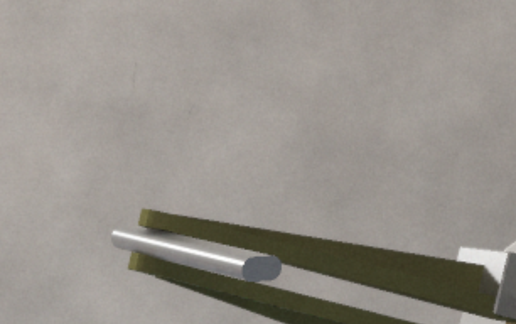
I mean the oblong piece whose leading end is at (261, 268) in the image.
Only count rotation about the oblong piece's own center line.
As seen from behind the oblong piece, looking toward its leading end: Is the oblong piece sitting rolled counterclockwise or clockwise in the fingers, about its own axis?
clockwise

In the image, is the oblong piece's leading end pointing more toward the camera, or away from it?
toward
